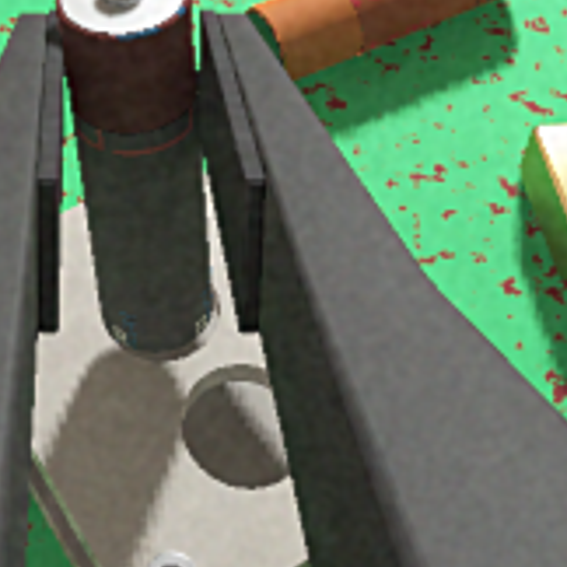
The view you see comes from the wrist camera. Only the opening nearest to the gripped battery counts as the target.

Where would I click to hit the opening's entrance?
x=160, y=306

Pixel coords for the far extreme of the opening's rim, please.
x=160, y=254

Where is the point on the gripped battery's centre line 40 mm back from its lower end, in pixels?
x=130, y=66

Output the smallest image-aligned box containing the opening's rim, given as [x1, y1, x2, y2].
[101, 254, 219, 361]

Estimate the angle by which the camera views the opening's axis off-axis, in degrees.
30°

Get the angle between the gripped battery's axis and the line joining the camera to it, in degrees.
39°

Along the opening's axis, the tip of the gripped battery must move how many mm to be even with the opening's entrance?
6 mm

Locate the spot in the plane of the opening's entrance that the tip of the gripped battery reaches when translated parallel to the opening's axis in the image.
x=156, y=332

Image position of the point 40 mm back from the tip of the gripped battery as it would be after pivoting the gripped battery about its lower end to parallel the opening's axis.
x=157, y=105

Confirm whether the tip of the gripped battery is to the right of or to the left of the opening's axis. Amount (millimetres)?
0 mm

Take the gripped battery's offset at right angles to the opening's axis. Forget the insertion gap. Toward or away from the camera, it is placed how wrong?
Too much toward the camera

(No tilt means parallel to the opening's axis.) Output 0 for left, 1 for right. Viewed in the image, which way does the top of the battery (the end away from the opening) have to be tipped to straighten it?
1

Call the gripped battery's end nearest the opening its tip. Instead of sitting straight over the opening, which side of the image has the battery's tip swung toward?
Right

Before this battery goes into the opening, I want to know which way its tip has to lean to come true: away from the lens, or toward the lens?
Away from the lens

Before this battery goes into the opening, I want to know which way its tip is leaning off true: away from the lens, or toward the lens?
Toward the lens
